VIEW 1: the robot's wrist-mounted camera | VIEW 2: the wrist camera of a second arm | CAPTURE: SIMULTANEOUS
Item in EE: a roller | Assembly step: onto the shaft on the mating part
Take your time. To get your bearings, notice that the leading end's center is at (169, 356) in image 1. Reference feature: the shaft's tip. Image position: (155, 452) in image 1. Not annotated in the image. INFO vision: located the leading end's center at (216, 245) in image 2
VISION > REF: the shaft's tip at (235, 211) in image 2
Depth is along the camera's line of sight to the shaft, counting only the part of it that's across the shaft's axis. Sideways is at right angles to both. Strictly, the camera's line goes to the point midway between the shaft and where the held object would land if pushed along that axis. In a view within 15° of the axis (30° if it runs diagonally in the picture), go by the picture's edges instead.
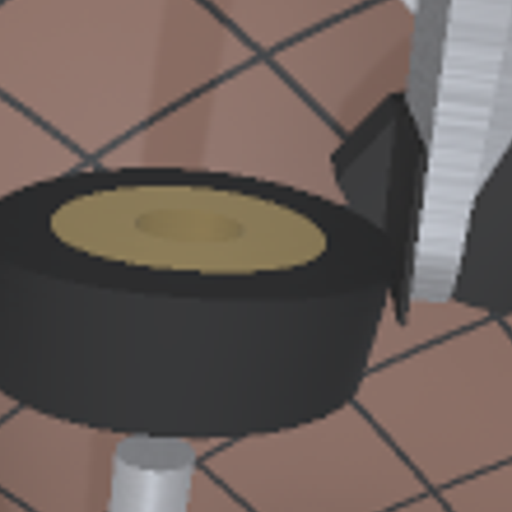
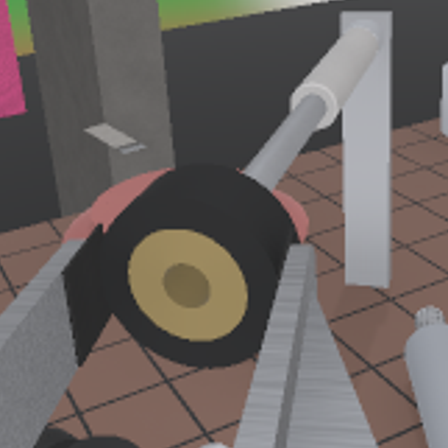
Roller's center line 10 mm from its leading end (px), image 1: (182, 269)
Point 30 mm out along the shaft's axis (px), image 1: (194, 189)
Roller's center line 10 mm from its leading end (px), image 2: (196, 272)
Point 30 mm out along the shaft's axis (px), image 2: (175, 290)
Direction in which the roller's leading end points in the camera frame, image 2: [0.31, -0.39, 0.87]
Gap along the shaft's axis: 11 mm
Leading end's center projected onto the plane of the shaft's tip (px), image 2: (235, 219)
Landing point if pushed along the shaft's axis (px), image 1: (157, 443)
